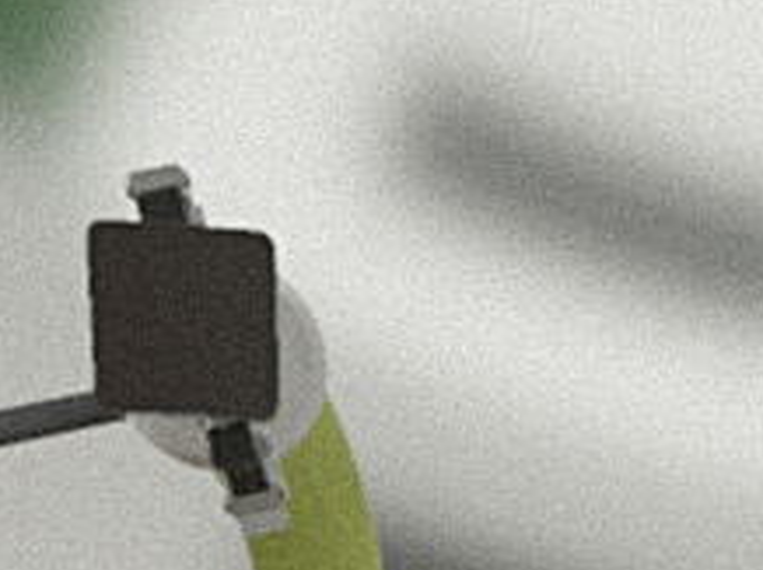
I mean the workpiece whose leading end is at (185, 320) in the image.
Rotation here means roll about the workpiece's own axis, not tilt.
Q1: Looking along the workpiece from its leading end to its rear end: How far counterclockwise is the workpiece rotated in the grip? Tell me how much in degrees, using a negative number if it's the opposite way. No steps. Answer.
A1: -15

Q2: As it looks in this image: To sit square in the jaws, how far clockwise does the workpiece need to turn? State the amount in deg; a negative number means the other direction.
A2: -15
